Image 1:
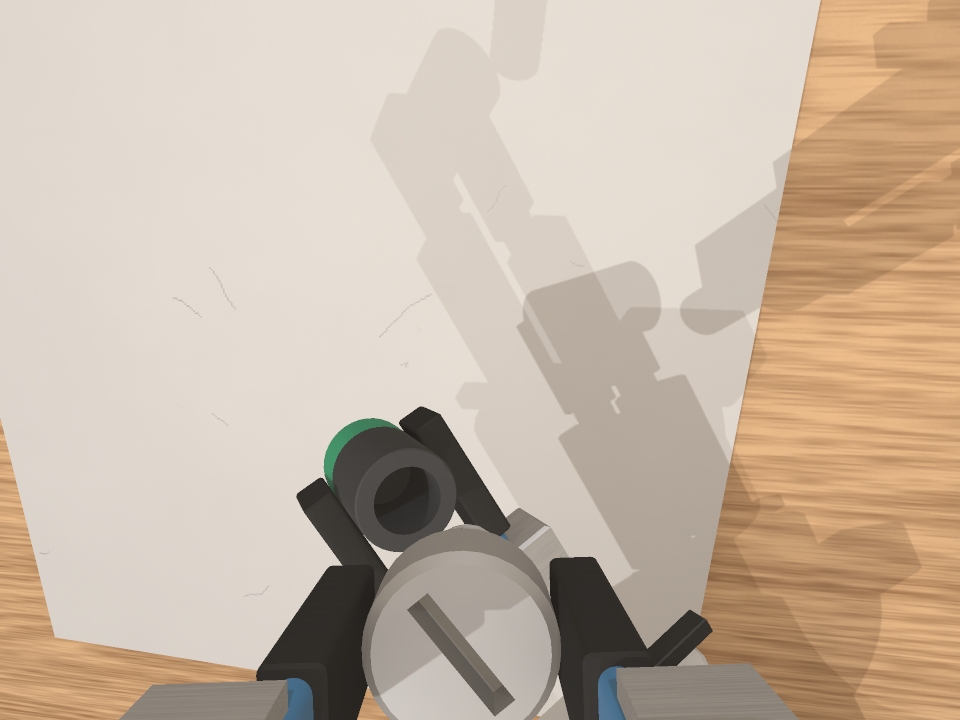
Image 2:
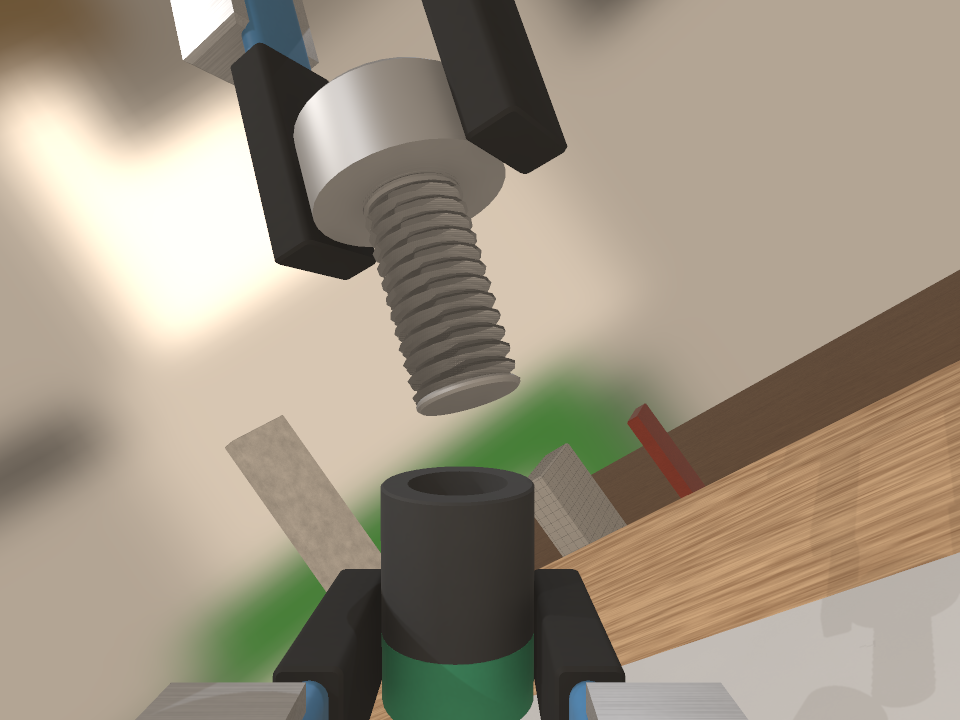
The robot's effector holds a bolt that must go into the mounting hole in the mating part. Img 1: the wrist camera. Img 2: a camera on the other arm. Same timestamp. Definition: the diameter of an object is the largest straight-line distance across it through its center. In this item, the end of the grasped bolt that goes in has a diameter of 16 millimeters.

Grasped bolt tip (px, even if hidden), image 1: (466,559)
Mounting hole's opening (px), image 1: (407,500)
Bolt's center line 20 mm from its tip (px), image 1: (464,590)
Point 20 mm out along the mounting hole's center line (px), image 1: (438,530)
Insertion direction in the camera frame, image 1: [-0.41, -0.12, 0.91]
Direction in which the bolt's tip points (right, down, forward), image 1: [-0.01, -0.01, 1.00]
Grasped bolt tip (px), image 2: (469,399)
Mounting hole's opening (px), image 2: (457,482)
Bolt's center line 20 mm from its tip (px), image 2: (433,273)
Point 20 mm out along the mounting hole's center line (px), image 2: (457,359)
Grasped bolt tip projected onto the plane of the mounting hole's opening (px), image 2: (469,503)
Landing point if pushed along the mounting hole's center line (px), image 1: (441,534)

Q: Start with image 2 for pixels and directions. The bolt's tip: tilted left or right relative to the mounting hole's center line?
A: Right

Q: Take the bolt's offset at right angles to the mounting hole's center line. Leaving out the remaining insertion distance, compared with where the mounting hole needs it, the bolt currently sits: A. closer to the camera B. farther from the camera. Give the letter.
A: A

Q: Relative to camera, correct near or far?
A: Far

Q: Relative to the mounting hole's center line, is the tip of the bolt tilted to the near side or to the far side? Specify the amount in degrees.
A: Near side, 19°

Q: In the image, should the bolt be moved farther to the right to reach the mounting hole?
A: No

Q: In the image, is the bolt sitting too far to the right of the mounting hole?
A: Yes

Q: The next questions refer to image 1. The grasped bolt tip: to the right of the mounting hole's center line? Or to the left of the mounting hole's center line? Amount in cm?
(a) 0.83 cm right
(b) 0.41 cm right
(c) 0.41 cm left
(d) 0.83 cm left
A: a
